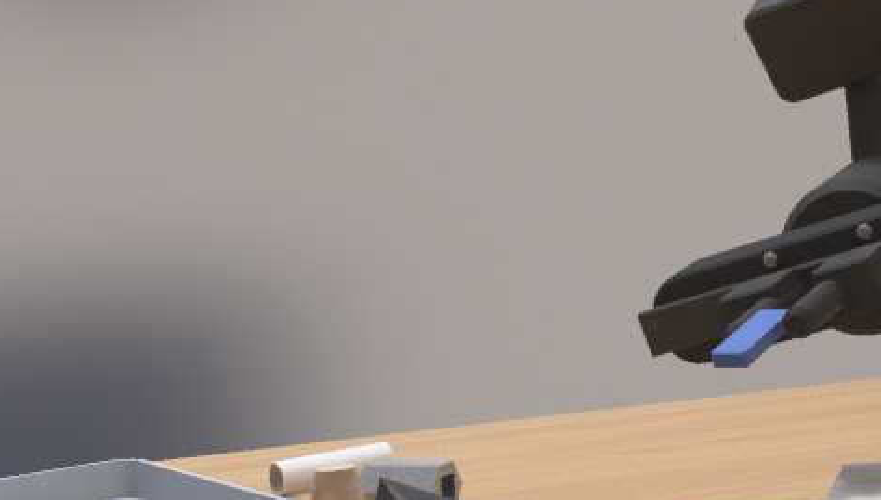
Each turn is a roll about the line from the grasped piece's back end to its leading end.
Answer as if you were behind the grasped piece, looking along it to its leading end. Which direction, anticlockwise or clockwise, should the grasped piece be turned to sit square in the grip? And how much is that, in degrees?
14° clockwise
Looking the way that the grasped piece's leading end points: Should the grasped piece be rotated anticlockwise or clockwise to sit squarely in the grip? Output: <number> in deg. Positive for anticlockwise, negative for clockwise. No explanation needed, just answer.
-14
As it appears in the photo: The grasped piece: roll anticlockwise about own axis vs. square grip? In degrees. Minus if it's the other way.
-14
